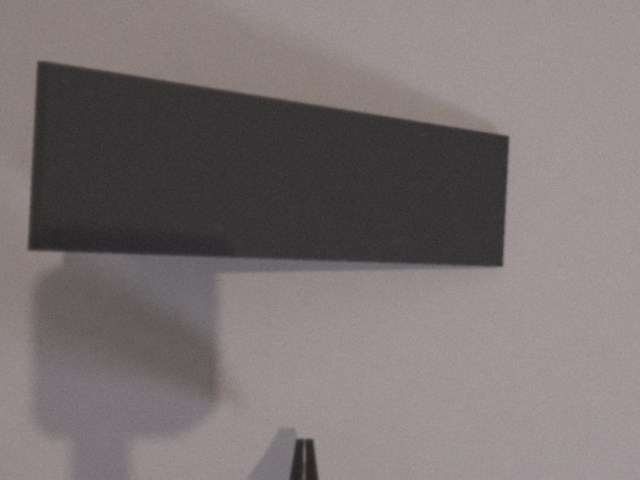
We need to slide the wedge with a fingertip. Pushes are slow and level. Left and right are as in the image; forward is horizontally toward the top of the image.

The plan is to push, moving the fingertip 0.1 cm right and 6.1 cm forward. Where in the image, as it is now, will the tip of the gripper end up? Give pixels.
(306, 209)

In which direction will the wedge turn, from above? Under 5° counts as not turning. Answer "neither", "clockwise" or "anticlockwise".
anticlockwise
